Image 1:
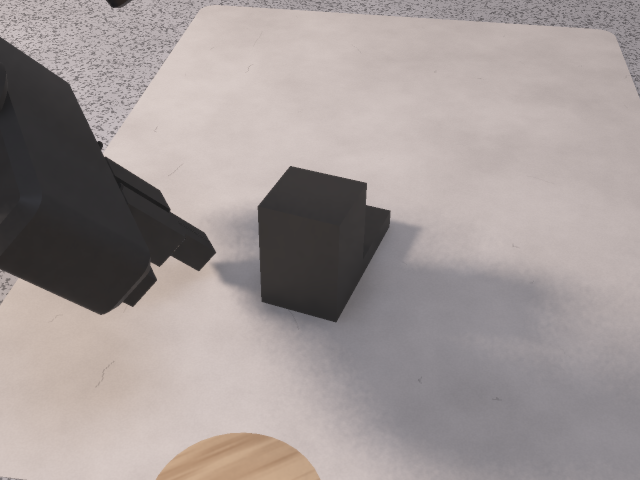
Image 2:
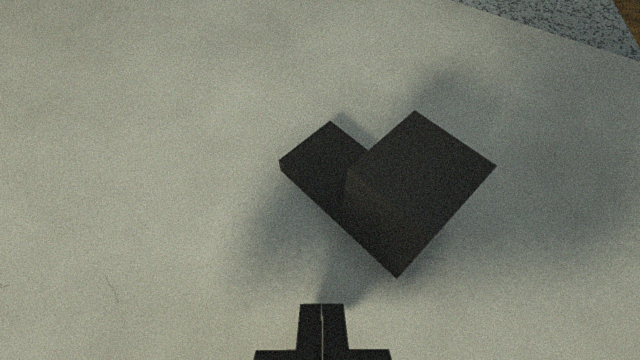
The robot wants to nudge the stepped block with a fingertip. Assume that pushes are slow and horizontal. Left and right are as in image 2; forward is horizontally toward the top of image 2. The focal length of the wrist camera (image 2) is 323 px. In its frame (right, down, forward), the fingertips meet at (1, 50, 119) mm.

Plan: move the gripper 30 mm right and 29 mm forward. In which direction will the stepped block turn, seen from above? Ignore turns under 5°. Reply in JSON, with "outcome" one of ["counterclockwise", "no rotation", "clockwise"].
{"outcome": "counterclockwise"}

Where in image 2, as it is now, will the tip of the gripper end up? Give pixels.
(395, 241)
